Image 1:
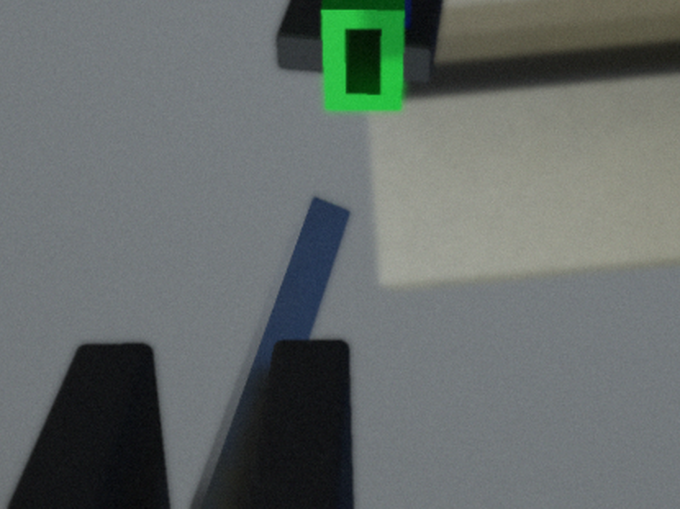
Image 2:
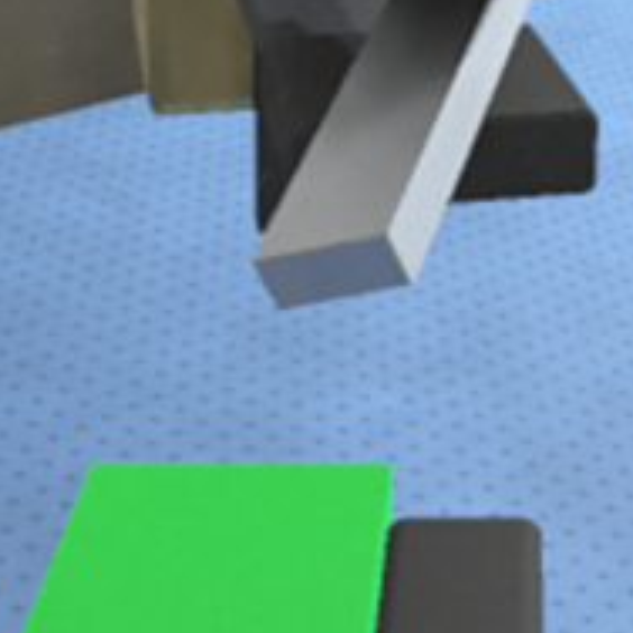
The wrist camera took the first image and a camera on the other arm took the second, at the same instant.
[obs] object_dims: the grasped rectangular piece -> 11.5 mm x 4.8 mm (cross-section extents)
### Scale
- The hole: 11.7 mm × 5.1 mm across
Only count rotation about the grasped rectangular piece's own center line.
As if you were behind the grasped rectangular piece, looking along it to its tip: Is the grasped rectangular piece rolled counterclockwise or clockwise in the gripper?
clockwise

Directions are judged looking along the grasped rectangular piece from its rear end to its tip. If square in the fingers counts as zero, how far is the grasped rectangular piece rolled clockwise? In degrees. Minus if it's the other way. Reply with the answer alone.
20.3
